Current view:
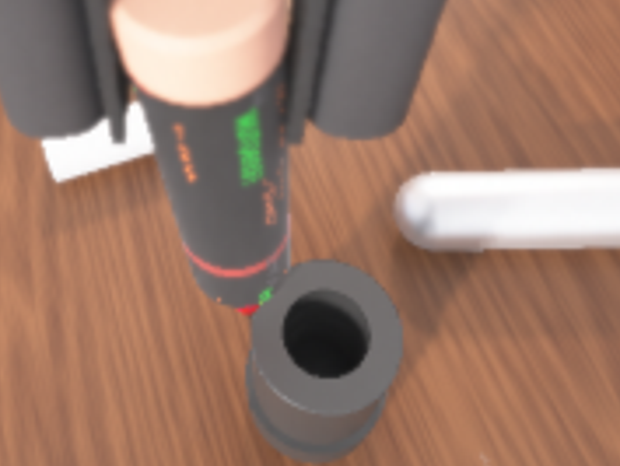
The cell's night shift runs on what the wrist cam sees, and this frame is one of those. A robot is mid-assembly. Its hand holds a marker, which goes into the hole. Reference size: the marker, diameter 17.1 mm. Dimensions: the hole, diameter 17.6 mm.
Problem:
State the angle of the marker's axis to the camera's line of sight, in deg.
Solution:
17.2°
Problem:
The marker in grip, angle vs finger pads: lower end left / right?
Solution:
right
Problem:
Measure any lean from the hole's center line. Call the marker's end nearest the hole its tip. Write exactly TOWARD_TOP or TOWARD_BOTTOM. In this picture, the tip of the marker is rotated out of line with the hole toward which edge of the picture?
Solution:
TOWARD_BOTTOM
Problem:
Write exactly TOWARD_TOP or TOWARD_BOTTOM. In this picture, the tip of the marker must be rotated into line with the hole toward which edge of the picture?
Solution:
TOWARD_TOP
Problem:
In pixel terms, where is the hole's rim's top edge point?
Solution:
x=322, y=289
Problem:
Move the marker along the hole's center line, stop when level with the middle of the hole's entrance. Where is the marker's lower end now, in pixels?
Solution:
x=249, y=316
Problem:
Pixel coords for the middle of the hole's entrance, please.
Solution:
x=326, y=332
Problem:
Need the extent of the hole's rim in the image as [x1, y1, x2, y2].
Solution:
[282, 289, 370, 378]
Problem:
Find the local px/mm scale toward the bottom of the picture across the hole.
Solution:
5.1
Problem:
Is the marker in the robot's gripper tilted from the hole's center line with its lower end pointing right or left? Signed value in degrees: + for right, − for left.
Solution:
1.6
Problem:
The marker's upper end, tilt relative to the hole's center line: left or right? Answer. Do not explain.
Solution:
left
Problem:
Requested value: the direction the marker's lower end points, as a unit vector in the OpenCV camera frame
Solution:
[0.09, 0.55, 0.83]
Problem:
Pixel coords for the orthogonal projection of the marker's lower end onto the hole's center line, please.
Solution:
x=326, y=329
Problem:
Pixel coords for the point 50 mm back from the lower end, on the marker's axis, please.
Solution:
x=232, y=210
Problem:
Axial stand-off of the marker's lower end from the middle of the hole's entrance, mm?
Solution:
Hard to tell when looking along the axis: probably 0 to 13 mm. A side view would help.
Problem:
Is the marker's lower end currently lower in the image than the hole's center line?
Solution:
no
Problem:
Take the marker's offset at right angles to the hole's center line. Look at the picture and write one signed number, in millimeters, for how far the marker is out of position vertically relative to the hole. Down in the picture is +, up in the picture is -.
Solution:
-4 mm
